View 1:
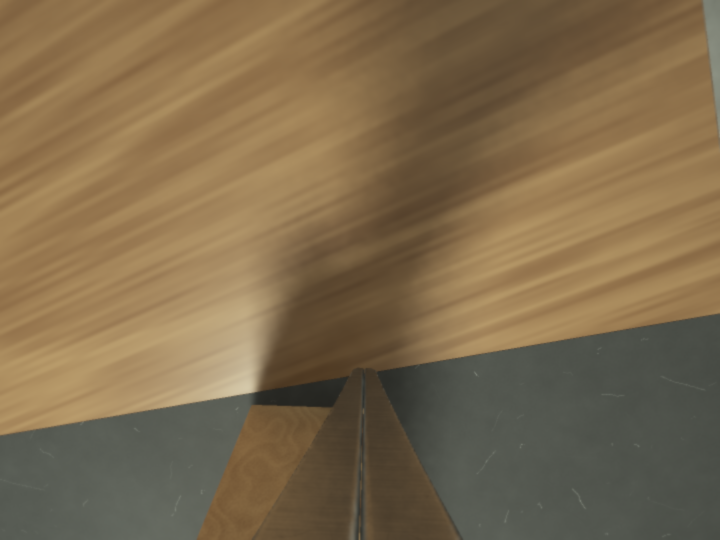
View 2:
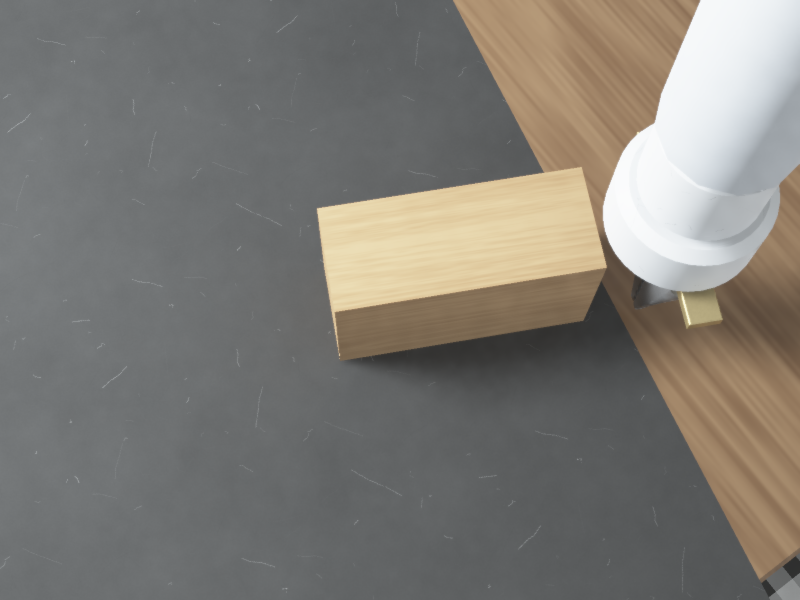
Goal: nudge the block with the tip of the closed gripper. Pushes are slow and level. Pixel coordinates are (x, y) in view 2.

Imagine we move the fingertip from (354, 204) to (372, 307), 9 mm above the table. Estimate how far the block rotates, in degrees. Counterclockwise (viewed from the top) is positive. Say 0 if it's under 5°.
35
